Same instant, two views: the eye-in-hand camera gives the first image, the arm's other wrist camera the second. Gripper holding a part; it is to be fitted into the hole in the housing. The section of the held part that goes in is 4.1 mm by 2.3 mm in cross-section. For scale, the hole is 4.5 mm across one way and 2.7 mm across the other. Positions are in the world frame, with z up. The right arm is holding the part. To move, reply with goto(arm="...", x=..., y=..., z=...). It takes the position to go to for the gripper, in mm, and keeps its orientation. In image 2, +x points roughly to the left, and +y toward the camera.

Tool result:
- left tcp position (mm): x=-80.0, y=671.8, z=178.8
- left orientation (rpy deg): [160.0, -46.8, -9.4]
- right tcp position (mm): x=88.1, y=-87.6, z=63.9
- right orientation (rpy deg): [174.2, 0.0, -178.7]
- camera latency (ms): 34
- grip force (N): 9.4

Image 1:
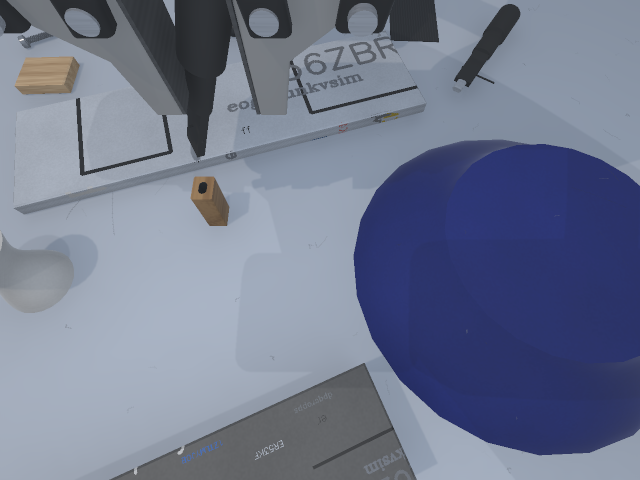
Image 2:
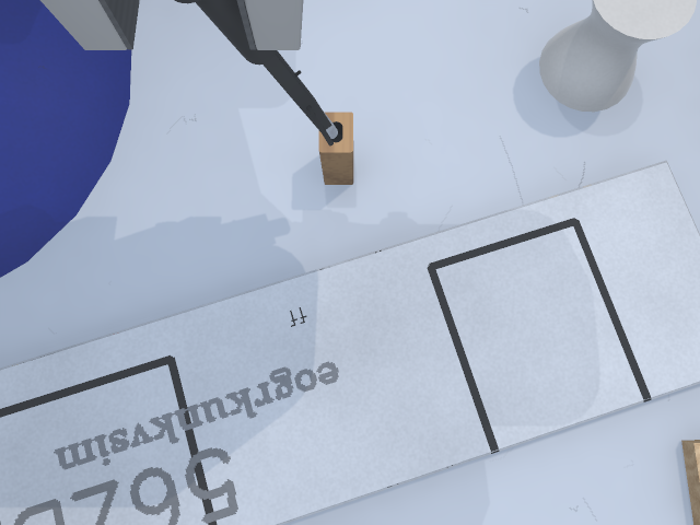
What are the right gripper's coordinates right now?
x=88.1, y=-87.6, z=63.9
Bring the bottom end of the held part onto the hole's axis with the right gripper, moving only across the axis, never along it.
goto(arm="right", x=87.5, y=-92.5, z=63.9)
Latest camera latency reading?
34 ms
